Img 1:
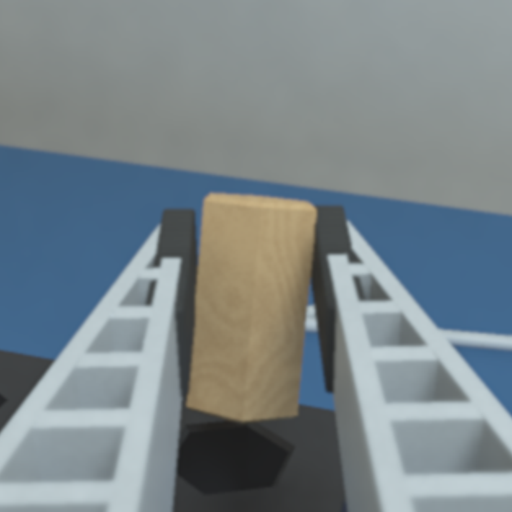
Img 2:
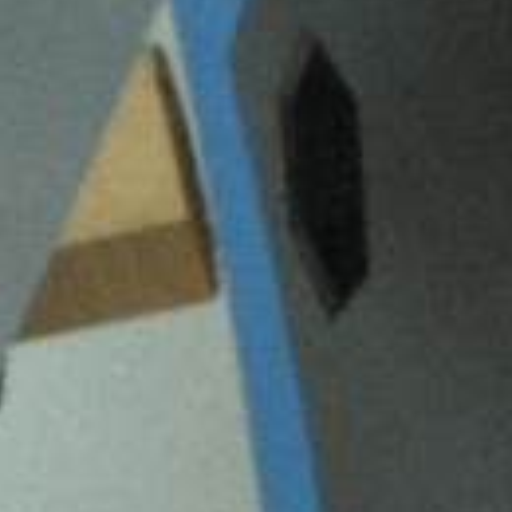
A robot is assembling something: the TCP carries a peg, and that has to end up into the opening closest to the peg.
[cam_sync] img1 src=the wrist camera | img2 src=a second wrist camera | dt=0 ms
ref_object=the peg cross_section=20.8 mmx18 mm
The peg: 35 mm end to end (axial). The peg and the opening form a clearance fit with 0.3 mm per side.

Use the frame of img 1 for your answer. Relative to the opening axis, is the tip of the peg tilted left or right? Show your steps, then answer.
Tip at [241, 405]
30 mm back along its center line: [257, 228]
If it were straight, that would be at [243, 238]
The difference has a component of 14.0 px right
At about 6.2 px/mm, that's 14.0 / 6.2 = 2.3 mm
Its back end leans asin(2.3 / 30) = 4° that way, so its tip points left
Answer: Left

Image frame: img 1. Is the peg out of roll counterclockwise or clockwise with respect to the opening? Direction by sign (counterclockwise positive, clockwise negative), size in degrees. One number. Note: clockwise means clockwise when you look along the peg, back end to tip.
18

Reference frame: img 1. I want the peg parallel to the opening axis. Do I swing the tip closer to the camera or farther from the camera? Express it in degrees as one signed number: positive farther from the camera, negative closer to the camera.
15

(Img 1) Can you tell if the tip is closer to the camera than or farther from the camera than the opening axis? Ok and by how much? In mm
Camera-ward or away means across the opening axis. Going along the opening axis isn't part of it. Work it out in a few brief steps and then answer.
Img 1: tip at [241, 405], opening at [228, 453]
Img 2: tip at [193, 166], opening at [319, 174]
Let g be the gap along the axis, d the offset away from img 1's camera, and s the offset to the right in img 1
s ≈ 2.1 mm
In img 1 it looks 7.8 mm out along the axis: 0.83 g + 0.56 d = 7.8
In img 2 it looks -1.6 mm across the axis (down is positive): 0.66 d - 0.75 s = -1.6
Solving: g = 9.4 mm, d = 0.0 mm
Answer: 0.0 mm
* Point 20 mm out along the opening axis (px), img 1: [229, 349]
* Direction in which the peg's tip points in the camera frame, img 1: [-0.09, 0.99, 0.08]
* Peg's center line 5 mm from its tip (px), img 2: [130, 181]
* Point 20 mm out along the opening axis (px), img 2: [61, 203]
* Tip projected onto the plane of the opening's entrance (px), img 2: [312, 153]
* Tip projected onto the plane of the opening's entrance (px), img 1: [240, 454]

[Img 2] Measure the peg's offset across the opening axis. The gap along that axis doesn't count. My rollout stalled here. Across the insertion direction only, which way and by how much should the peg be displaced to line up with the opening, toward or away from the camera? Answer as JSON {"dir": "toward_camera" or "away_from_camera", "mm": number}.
{"dir": "toward_camera", "mm": 1.3}

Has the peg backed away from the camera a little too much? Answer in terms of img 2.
Yes
